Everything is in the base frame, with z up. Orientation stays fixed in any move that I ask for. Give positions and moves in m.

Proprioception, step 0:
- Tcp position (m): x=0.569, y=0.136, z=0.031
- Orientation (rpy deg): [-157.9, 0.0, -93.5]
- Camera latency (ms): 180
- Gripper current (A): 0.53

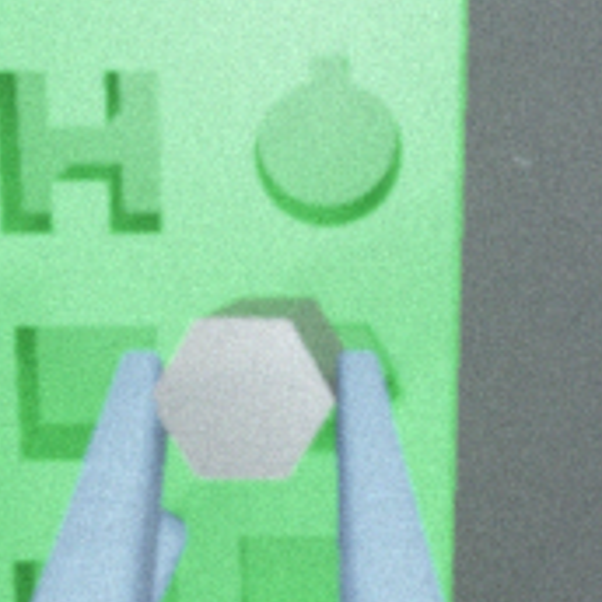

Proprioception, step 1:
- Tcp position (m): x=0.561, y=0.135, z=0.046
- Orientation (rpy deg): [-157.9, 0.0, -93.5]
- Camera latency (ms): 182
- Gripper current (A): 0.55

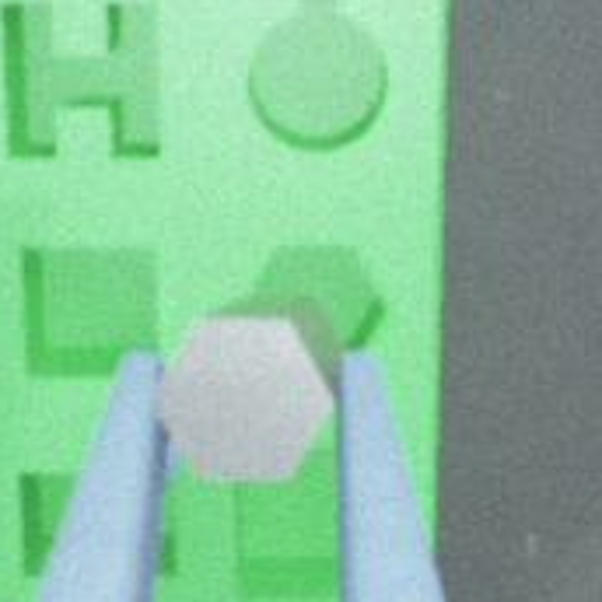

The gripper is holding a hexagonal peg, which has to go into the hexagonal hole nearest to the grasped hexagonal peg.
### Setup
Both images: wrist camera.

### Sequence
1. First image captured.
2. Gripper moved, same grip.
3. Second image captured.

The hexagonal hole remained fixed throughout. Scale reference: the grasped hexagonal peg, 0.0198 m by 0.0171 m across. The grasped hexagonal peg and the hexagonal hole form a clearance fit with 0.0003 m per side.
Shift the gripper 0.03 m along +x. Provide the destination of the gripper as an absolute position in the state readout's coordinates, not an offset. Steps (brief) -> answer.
Now at x=0.561, y=0.135, z=0.046
Move by x=0.030, y=0.000, z=0.000
x: 0.561 + 0.030 = 0.591
y: 0.135 + 0.000 = 0.135
z: 0.046 + 0.000 = 0.046
=> x=0.591, y=0.135, z=0.046
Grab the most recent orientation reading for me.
[-157.9, 0.0, -93.5]
